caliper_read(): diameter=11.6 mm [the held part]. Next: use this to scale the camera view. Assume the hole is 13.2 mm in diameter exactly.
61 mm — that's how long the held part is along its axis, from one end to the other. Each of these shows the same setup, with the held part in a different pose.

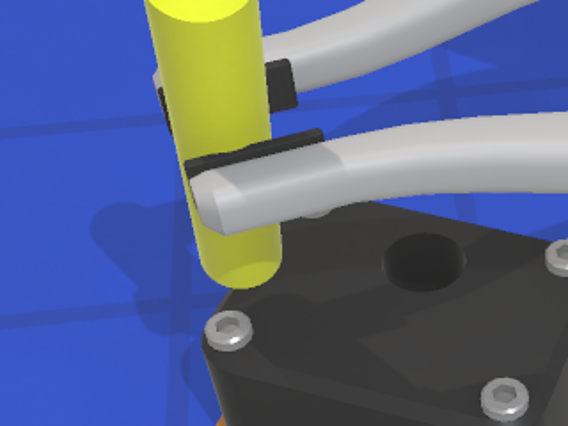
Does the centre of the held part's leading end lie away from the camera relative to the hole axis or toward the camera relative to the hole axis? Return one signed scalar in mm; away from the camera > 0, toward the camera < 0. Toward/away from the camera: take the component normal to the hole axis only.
-5

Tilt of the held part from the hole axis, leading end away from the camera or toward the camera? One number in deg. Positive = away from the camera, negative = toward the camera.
+18
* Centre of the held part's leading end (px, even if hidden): (241, 257)
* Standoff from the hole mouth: 11 mm

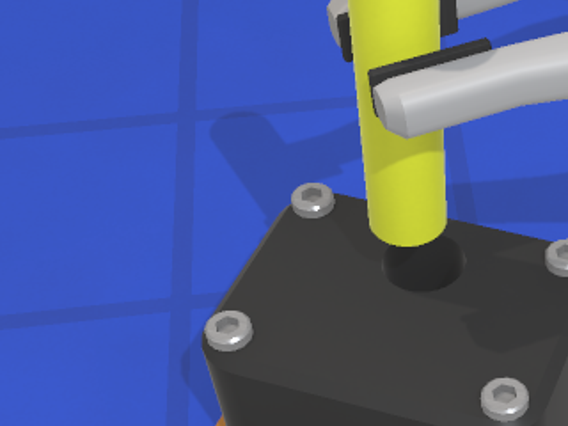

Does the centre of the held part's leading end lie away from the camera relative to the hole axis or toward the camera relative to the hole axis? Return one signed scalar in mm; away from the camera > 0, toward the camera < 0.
0
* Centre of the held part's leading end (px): (408, 227)
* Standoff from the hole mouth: 8 mm

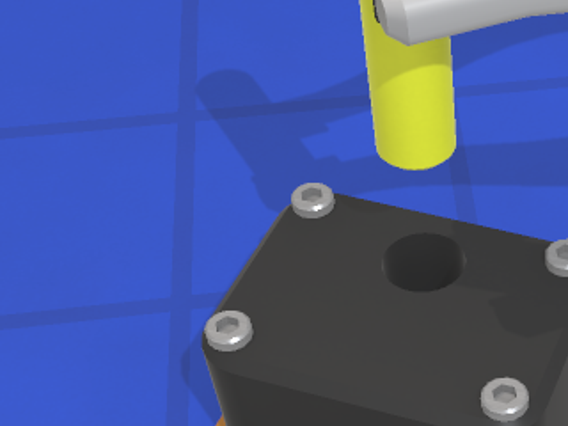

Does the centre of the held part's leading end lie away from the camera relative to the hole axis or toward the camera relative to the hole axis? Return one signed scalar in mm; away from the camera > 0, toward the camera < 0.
+3

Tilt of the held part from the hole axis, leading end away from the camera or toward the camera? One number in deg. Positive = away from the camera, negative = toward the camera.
-2
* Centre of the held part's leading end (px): (416, 152)
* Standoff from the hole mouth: 20 mm

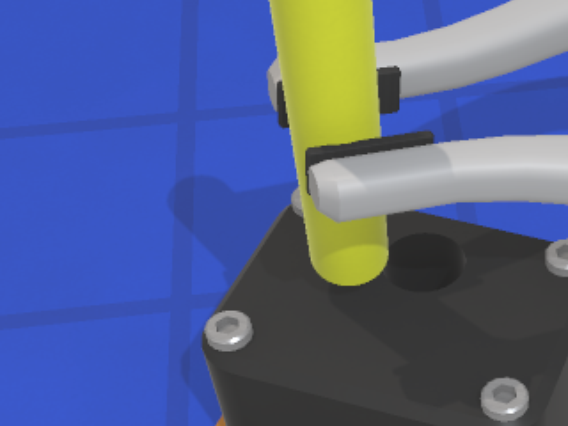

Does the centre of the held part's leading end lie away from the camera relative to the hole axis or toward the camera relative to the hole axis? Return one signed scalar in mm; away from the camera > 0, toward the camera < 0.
-3

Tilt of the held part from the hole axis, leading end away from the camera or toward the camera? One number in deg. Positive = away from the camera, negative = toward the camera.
+13
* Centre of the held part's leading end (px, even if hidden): (350, 258)
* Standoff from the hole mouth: 5 mm

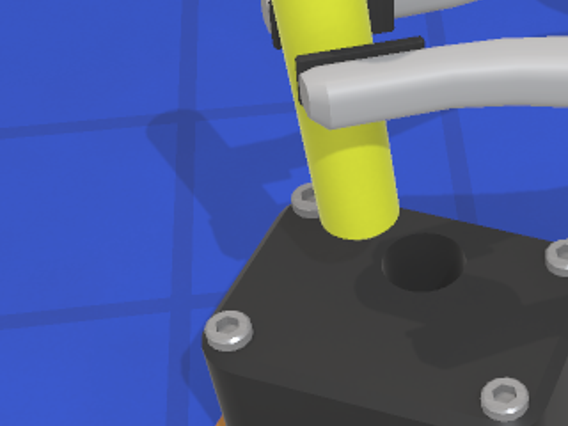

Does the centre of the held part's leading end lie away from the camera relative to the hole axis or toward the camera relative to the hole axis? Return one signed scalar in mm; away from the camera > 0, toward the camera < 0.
-2

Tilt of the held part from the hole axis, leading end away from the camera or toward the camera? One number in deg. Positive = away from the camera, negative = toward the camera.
-1
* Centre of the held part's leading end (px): (361, 220)
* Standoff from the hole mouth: 12 mm

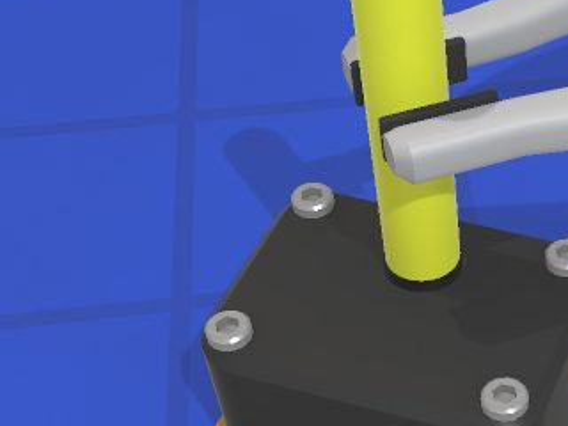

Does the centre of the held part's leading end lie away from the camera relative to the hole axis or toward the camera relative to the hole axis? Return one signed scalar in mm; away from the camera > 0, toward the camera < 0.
0

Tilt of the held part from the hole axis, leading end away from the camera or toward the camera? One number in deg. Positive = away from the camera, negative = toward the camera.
0
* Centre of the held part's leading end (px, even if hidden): (423, 261)
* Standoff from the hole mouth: 0 mm

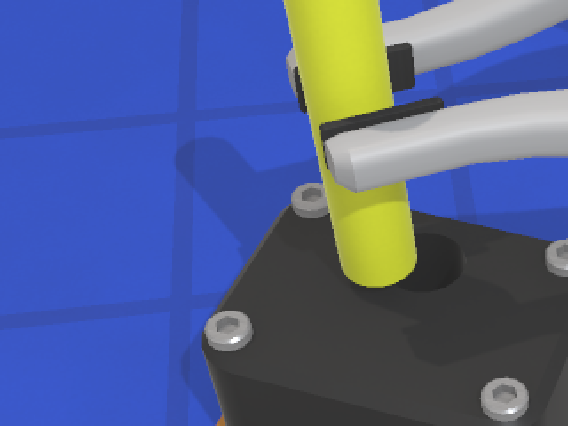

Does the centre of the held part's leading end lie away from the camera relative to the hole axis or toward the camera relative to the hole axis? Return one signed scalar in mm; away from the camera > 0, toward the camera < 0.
-2

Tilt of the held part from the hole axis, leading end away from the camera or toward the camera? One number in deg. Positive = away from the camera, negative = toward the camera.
+1
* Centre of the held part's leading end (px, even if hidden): (380, 266)
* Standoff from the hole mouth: 2 mm
